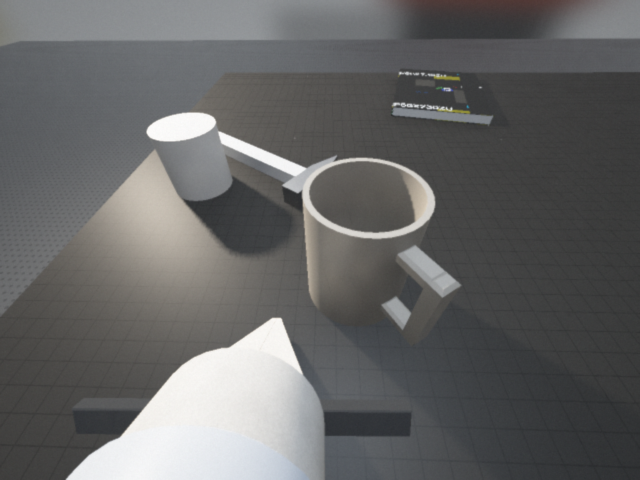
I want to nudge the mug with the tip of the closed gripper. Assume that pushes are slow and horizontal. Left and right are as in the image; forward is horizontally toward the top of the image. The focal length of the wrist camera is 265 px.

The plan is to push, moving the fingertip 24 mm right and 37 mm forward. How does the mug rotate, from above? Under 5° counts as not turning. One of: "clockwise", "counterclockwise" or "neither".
clockwise

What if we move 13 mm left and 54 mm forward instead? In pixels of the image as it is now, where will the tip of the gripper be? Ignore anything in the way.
[268, 259]

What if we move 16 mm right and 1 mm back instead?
[301, 323]

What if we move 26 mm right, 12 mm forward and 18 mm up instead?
[315, 292]

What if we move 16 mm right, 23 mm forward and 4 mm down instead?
[303, 295]
